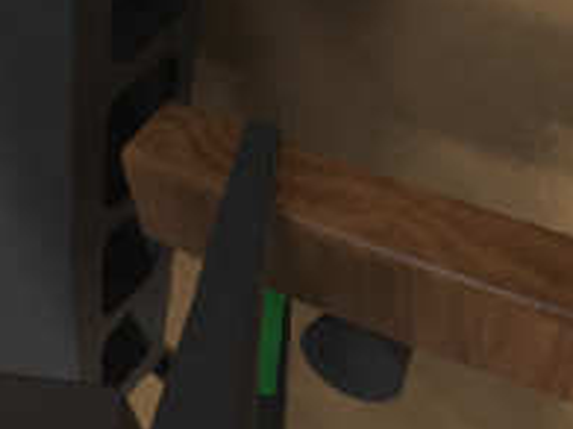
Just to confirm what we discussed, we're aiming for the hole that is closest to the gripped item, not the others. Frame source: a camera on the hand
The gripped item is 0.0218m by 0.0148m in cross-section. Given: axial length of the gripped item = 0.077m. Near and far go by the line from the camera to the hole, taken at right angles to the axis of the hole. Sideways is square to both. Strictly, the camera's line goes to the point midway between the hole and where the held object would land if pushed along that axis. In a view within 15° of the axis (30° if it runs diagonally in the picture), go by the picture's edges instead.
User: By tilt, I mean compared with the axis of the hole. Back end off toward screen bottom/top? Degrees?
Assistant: Toward screen top, 7°

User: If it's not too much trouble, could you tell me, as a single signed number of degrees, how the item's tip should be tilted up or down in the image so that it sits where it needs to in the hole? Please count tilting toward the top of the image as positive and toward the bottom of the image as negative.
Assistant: +7°

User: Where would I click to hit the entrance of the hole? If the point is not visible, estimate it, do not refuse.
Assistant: (141, 133)

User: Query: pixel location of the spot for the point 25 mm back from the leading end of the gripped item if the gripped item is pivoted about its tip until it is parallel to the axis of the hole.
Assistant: (284, 241)

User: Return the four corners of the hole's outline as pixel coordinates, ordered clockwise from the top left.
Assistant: (106, 103), (181, 45), (169, 157), (102, 218)

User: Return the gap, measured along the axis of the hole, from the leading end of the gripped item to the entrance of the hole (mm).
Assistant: 7.3 mm

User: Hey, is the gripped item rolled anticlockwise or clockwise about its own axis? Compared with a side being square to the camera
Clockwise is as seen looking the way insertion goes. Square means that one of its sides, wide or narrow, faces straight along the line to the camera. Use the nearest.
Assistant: clockwise

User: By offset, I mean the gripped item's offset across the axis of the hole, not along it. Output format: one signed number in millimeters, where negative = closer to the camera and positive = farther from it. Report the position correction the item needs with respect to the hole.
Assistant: 3.7

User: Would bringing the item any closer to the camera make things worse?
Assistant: Yes

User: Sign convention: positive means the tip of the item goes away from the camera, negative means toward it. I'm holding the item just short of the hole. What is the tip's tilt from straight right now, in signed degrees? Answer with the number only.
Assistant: 8

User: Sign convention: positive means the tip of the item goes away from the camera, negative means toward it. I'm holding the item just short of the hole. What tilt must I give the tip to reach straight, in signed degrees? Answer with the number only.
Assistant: -8

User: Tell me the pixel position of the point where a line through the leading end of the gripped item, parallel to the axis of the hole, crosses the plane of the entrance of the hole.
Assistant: (122, 148)

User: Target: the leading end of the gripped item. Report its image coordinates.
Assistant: (156, 168)

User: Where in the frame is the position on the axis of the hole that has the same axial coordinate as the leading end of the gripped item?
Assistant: (175, 152)

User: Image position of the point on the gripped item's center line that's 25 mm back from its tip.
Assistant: (287, 221)

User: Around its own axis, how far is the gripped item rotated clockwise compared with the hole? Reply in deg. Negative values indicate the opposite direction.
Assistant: -10

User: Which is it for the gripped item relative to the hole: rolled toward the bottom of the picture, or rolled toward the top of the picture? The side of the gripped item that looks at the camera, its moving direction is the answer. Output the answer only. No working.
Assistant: down

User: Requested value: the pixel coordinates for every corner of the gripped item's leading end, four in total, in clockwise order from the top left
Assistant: (168, 98), (188, 182), (145, 234), (119, 152)

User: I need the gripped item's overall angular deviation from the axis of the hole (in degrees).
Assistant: 10 degrees
